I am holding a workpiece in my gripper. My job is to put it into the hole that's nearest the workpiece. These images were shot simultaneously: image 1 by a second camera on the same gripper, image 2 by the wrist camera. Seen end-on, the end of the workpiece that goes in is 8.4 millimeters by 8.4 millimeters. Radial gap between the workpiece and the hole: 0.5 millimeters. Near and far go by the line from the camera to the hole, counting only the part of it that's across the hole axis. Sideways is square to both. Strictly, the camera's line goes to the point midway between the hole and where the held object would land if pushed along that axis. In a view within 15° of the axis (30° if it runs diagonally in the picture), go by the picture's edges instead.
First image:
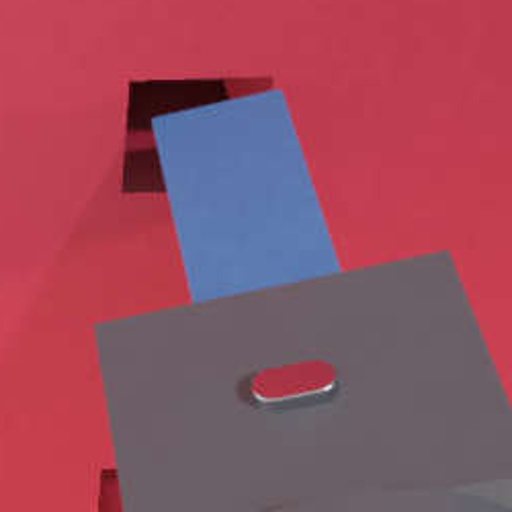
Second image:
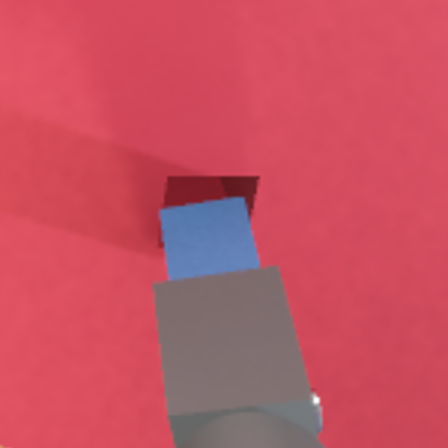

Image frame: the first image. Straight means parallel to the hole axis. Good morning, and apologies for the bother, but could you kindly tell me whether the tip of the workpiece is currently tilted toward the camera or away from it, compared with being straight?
Toward
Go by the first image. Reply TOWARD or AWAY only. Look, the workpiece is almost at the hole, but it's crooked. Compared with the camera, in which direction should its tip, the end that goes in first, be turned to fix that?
AWAY
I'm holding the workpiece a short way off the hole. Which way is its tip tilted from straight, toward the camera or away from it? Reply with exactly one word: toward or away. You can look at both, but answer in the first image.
toward
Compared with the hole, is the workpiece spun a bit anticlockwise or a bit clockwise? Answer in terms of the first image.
anticlockwise
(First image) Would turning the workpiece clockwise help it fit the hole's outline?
Yes.
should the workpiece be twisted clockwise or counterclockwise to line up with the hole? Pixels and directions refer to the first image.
clockwise
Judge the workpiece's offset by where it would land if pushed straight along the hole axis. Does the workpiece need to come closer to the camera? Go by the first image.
Yes.
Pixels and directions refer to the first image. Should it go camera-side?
Yes.
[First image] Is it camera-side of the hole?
No.
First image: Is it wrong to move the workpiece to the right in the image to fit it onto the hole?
Yes
